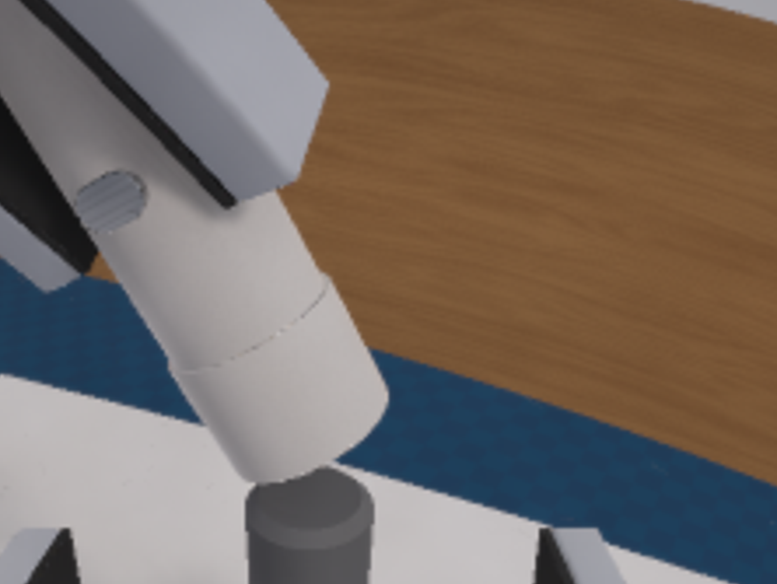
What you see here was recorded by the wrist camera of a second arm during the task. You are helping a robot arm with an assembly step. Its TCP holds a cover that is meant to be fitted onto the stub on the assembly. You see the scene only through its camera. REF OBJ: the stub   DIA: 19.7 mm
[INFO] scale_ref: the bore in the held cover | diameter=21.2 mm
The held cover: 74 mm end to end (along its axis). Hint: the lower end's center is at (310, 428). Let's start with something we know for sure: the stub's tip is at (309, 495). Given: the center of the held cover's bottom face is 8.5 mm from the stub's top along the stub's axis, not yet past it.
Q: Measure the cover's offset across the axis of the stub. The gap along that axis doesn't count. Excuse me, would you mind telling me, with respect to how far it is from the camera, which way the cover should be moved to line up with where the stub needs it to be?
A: Nearer the camera
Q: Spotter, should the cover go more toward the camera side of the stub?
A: Yes
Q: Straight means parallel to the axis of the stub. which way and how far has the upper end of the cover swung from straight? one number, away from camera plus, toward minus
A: +5°
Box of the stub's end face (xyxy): [257, 464, 361, 529]
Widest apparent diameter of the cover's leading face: 171 px
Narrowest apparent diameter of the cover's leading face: 74 px
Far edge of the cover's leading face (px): (313, 389)
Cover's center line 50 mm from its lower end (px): (133, 129)
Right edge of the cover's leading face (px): (388, 394)
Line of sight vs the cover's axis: 65°
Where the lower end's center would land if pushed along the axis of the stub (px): (309, 474)
